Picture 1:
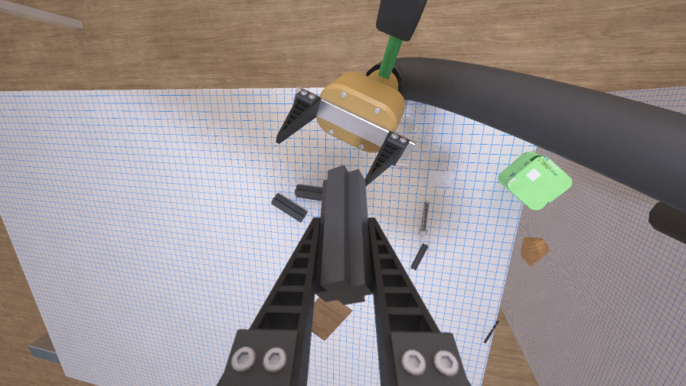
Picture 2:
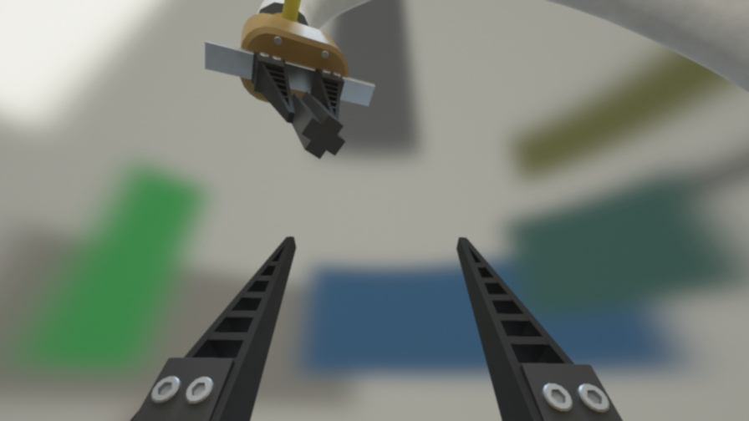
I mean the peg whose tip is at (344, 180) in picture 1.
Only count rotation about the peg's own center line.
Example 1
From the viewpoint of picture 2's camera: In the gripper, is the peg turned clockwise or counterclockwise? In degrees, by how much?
clockwise, 24 deg
